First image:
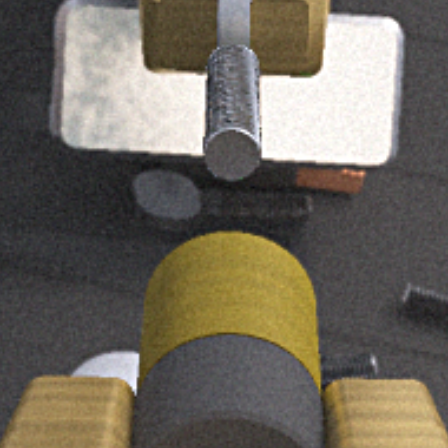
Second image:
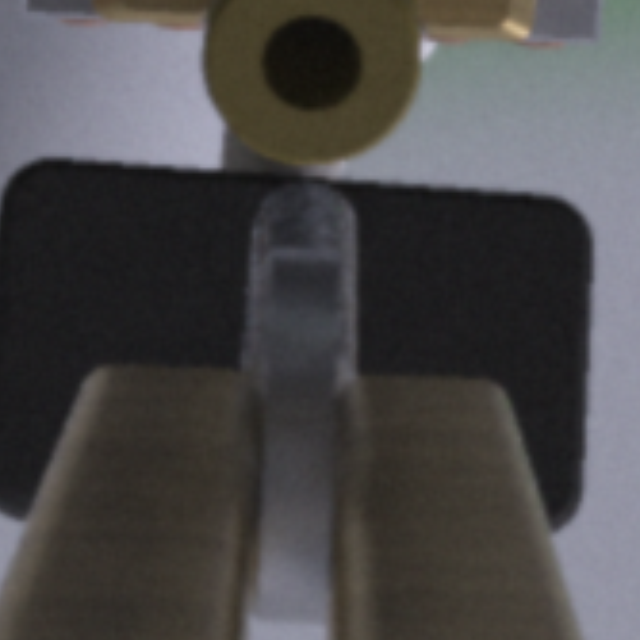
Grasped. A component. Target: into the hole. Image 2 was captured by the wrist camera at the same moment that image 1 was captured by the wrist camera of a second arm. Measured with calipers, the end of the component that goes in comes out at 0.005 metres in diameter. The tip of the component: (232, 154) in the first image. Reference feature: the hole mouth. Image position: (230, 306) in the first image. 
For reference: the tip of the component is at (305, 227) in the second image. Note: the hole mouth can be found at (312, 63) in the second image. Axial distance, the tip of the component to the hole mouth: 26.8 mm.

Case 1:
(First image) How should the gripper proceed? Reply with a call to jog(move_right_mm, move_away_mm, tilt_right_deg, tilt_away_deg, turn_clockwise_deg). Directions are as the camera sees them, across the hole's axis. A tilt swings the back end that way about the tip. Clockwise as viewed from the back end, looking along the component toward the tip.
jog(0.0, 0.0, 0, 0, 0)
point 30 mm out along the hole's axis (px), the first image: (232, 139)
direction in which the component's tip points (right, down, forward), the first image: [0.09, 0.47, -0.88]
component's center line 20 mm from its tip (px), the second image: (297, 388)
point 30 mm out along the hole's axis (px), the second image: (304, 250)
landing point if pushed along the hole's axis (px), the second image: (311, 63)
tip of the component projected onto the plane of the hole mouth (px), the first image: (230, 305)
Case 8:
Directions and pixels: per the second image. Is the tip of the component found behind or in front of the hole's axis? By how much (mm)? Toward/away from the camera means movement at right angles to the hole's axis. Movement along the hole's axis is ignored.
0.0 mm
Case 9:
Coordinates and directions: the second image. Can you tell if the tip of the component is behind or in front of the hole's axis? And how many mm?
0.0 mm
